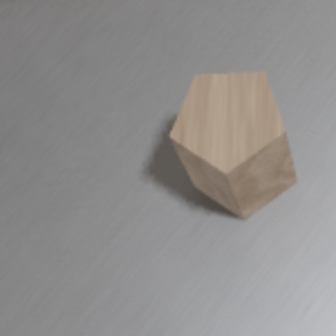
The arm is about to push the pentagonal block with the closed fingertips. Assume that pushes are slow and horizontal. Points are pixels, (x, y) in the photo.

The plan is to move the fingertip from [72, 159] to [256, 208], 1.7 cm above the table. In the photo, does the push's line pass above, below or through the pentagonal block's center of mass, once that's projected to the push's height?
Below it

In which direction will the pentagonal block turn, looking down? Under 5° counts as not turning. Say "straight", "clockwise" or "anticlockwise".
anticlockwise
